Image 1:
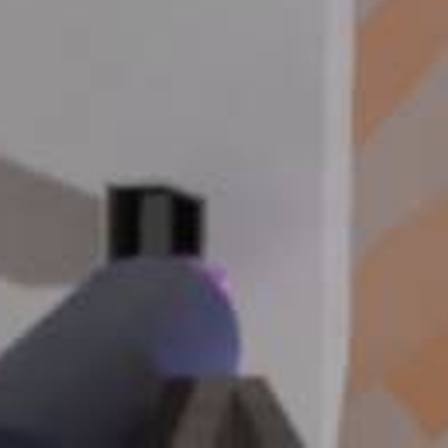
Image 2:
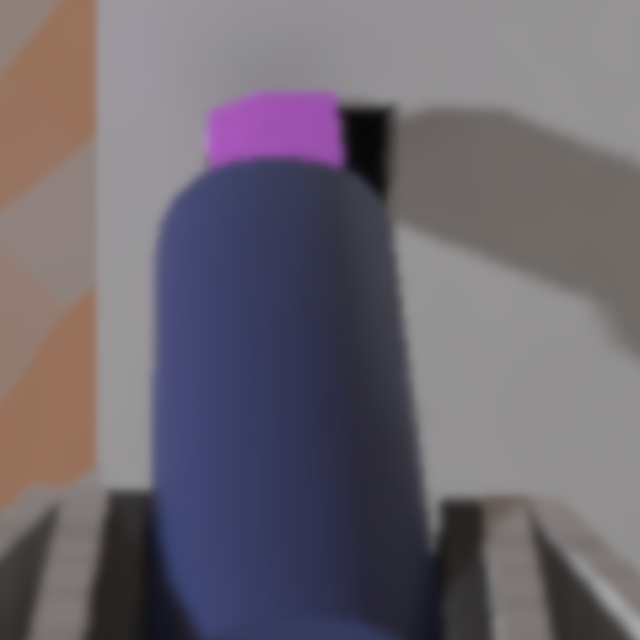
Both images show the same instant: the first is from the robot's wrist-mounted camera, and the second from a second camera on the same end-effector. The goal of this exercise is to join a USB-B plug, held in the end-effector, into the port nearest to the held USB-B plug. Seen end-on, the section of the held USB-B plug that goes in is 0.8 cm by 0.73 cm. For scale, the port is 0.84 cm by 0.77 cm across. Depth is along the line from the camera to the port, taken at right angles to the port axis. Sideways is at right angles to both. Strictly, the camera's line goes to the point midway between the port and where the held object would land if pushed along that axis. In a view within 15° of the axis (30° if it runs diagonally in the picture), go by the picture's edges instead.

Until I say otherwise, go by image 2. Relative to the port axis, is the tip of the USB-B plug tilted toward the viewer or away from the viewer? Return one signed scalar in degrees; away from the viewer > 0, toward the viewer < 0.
-8
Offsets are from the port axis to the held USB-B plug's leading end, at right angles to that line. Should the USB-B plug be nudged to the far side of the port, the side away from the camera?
Yes
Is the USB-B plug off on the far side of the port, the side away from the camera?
No
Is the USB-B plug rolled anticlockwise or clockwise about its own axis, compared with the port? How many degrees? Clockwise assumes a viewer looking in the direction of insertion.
0 degrees
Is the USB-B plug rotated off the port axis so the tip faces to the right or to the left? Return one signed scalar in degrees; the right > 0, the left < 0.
-3
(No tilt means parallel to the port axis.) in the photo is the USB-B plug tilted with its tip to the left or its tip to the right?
left
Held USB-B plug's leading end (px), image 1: (182, 308)
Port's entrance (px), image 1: (153, 236)
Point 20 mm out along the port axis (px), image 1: (108, 330)
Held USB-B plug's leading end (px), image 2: (270, 152)
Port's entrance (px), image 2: (326, 172)
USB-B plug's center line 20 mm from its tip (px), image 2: (279, 325)
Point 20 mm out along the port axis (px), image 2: (326, 291)
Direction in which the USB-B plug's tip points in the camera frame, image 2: [-0.04, -0.50, 0.86]
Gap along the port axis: 7 mm
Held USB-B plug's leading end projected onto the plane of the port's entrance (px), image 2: (272, 118)
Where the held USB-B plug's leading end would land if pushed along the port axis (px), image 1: (193, 278)
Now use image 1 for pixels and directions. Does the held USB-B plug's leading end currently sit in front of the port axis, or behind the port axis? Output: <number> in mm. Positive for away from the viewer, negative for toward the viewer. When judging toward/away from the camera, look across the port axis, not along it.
2
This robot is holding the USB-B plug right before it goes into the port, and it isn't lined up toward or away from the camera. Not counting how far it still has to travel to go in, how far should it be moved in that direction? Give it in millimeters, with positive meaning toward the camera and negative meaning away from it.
+2 mm
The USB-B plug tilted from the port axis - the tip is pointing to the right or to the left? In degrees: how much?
6 degrees right
